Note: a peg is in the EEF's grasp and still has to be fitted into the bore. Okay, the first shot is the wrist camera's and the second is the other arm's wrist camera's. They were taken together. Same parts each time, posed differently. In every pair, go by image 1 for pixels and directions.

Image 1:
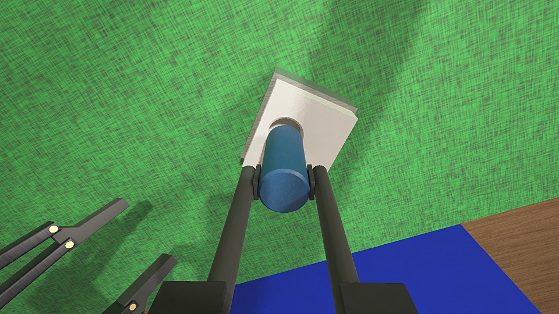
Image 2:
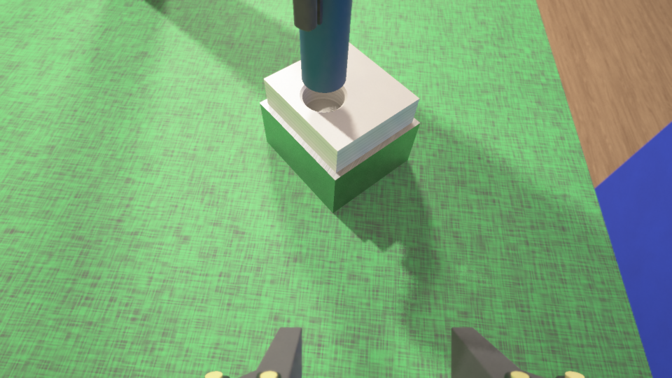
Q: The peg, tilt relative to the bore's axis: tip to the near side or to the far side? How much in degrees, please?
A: 0.0°
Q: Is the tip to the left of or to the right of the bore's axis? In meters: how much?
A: 0.0000 m
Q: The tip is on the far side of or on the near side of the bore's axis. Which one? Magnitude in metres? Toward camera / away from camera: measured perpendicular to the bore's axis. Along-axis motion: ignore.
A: 0.0000 m

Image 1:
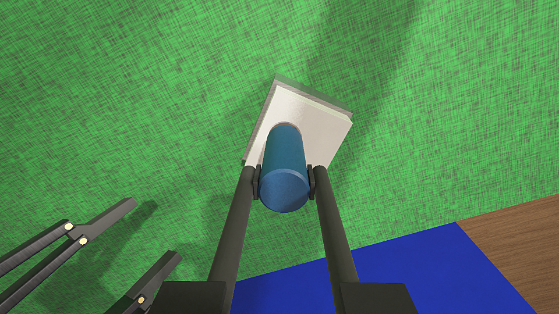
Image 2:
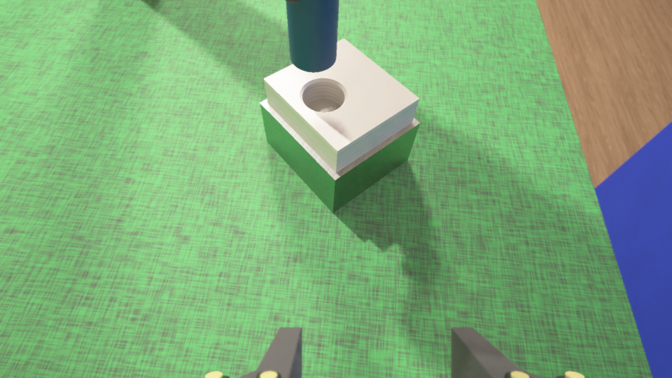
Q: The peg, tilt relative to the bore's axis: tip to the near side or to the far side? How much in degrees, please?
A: 0.0°
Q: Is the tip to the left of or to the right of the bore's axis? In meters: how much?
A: 0.0004 m right
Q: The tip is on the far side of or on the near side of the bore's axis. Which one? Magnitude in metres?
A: 0.0072 m to the near side

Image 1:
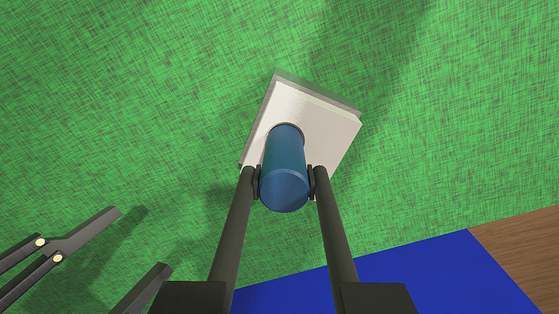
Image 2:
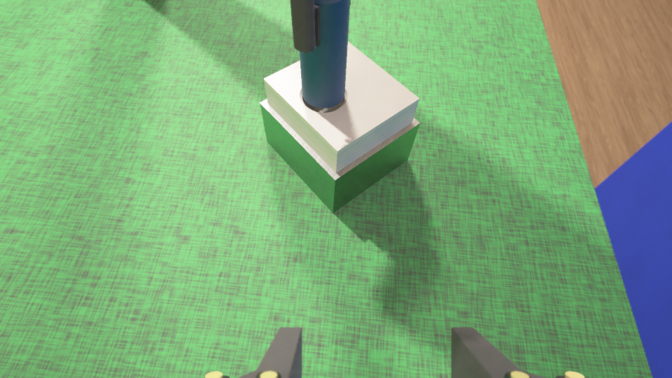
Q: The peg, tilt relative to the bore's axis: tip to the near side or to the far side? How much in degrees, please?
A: 0.9° to the far side
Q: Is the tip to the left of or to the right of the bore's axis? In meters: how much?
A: 0.0001 m left
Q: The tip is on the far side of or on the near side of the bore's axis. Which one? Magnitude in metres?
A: 0.0000 m

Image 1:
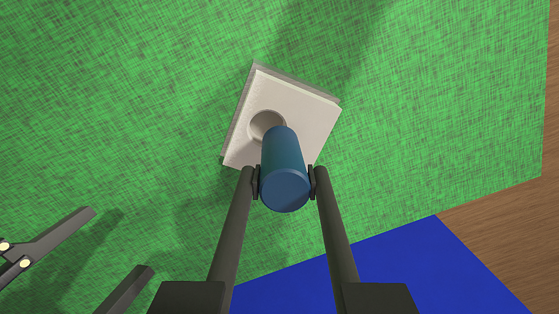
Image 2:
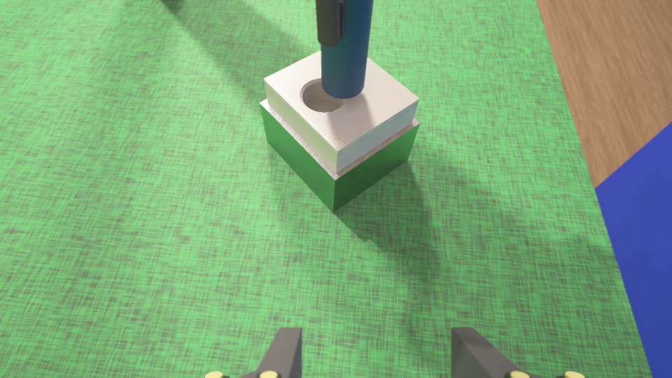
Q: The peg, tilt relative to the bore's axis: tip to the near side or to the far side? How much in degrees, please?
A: 0.5° to the far side
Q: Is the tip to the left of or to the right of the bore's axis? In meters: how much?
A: 0.0077 m right
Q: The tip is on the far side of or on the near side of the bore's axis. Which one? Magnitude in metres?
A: 0.0096 m to the far side

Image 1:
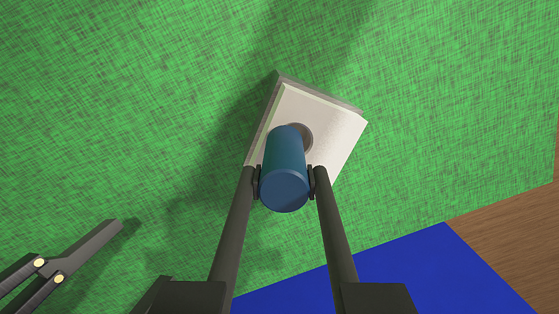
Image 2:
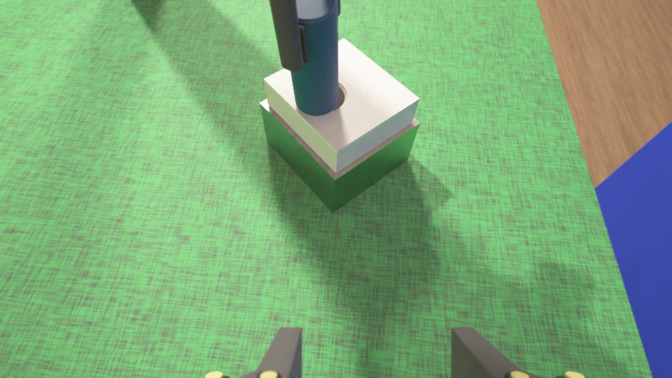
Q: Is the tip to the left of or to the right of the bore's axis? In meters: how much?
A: 0.0063 m left
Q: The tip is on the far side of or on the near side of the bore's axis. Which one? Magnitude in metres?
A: 0.0030 m to the near side
